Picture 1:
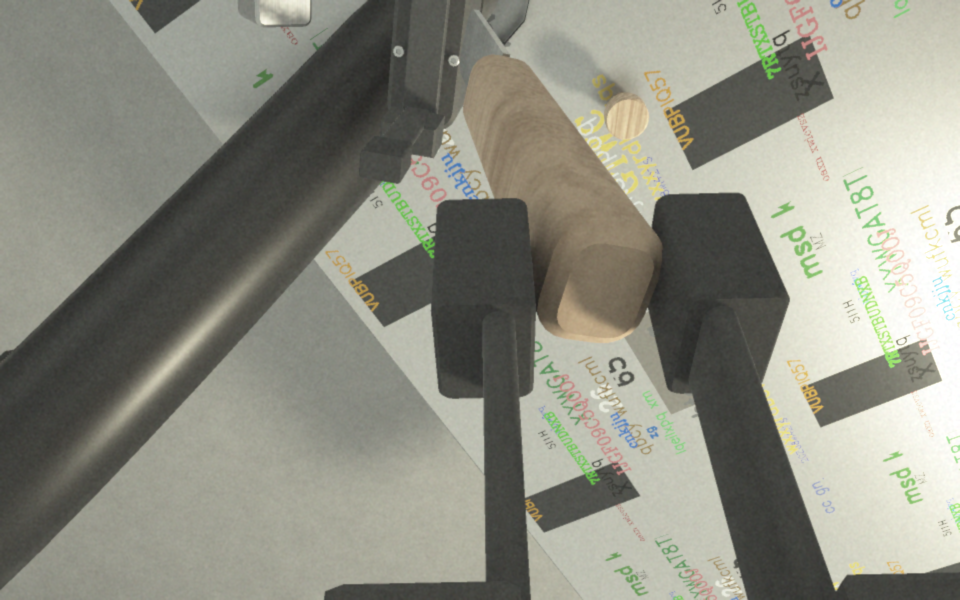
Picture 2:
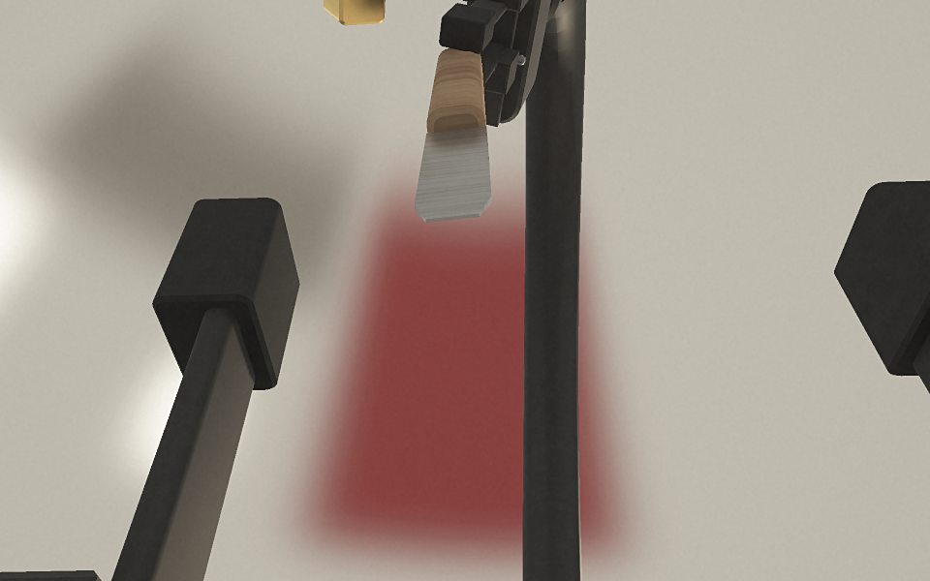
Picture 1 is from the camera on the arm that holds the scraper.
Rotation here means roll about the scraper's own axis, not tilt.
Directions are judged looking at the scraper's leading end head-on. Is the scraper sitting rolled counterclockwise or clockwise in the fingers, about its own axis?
Counterclockwise
